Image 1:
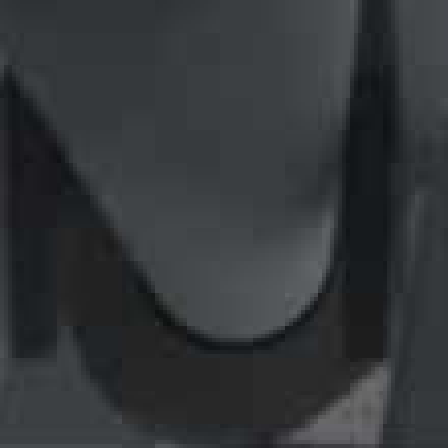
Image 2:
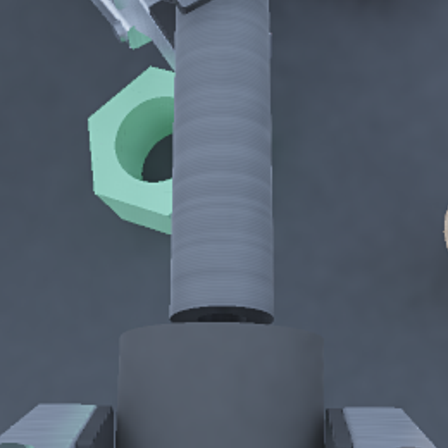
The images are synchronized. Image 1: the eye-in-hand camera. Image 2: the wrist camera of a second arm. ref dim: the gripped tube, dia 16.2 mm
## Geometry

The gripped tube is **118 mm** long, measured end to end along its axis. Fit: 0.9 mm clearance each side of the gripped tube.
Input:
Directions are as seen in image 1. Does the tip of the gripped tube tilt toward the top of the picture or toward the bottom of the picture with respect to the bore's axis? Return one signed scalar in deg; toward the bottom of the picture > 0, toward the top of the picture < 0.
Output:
-1
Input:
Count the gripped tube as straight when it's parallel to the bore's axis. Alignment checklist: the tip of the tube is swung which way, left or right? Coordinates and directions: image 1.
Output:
right
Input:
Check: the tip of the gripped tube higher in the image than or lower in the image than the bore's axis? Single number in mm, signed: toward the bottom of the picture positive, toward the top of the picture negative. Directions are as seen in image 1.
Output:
0.1
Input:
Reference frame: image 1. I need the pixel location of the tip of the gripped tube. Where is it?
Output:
(236, 241)
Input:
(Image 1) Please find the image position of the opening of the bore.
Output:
(235, 245)
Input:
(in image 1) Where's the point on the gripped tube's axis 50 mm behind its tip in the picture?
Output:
(214, 143)
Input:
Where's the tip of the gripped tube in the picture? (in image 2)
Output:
(222, 319)
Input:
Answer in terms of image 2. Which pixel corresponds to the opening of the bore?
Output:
(222, 340)
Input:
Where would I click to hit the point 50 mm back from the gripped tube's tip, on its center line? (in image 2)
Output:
(222, 38)
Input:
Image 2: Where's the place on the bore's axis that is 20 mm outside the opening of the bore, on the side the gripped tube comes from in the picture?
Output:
(225, 216)
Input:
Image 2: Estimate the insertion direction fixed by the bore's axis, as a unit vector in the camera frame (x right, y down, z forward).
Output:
[-0.01, 0.98, -0.21]
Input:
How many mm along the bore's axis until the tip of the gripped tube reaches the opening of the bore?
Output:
3.2 mm
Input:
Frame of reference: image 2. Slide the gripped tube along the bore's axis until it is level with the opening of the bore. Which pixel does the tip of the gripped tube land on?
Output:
(221, 340)
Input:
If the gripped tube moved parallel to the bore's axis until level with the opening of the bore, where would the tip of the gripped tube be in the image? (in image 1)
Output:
(235, 247)
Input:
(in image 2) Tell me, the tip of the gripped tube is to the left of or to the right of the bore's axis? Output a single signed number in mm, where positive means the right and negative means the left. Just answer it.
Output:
-0.1
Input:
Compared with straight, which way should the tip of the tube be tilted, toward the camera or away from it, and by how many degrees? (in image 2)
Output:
Away from the camera, 4°
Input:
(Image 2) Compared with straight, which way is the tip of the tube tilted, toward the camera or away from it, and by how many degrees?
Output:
Toward the camera, 4°
